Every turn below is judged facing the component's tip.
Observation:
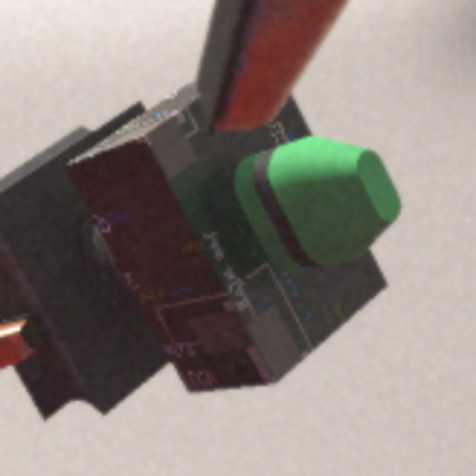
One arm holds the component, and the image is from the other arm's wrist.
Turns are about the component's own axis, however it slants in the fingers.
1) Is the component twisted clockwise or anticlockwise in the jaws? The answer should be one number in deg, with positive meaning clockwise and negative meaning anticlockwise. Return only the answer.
7
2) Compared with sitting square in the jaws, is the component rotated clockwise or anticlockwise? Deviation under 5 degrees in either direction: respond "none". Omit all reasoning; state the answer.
Clockwise
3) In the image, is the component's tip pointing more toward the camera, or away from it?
Toward
